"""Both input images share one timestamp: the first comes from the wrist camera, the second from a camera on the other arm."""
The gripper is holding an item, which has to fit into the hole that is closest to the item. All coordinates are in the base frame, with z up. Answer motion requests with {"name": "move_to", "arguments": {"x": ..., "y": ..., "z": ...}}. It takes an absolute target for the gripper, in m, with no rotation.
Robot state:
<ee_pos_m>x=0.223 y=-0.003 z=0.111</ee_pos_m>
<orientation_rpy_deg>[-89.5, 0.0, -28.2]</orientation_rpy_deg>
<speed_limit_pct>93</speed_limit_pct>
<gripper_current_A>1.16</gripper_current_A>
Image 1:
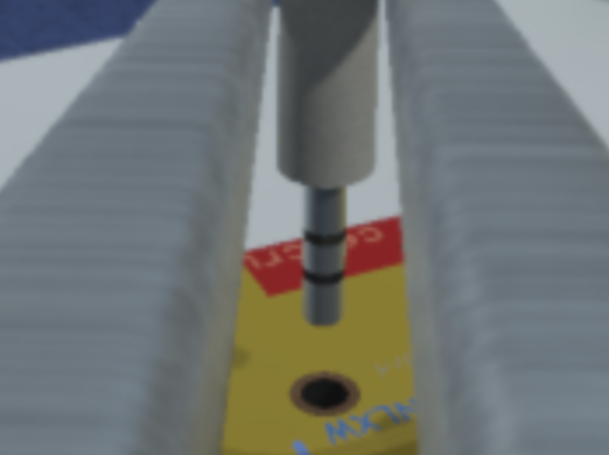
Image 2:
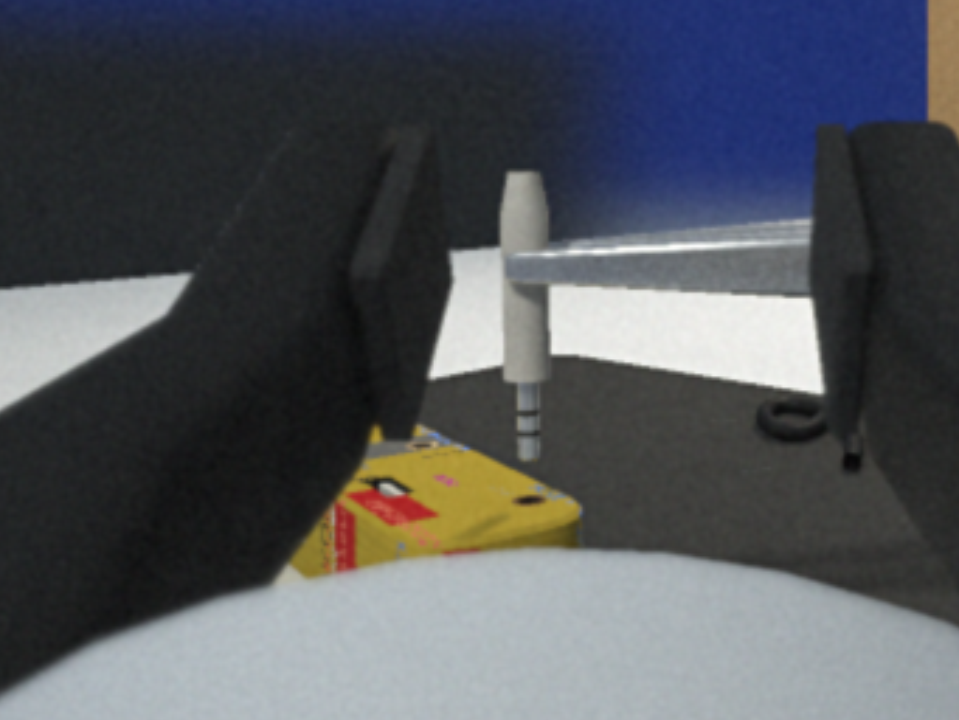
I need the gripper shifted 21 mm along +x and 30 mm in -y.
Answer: {"name": "move_to", "arguments": {"x": 0.244, "y": -0.033, "z": 0.111}}
